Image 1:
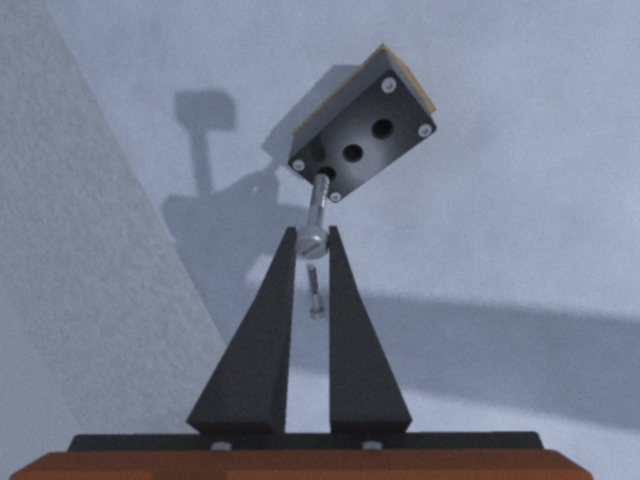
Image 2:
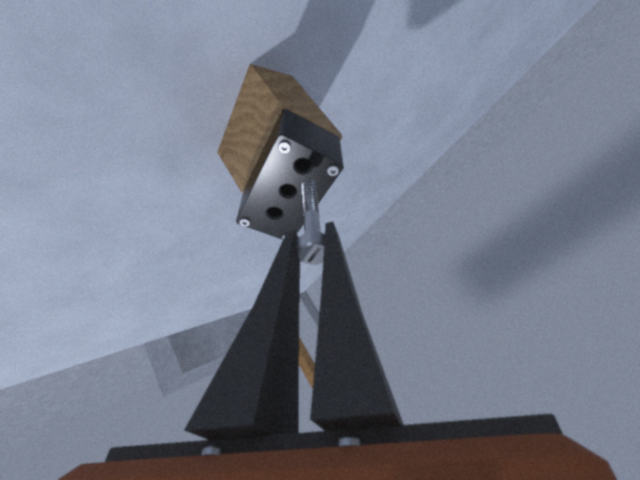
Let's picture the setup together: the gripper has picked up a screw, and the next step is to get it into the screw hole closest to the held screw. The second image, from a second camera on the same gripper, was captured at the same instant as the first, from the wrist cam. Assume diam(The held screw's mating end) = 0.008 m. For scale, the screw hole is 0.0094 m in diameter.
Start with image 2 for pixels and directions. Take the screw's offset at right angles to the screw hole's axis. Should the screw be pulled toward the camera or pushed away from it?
pulled
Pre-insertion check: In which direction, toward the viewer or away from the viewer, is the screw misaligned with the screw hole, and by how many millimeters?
Away from the viewer, 3.8 mm
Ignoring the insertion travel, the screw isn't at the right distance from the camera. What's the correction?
Bring it closer to the camera.
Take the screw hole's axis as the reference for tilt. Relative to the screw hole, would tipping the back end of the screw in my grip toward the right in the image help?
No
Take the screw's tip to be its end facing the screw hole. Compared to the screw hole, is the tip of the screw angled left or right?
Left.
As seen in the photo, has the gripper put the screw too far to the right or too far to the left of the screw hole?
It has put it too far to the right.
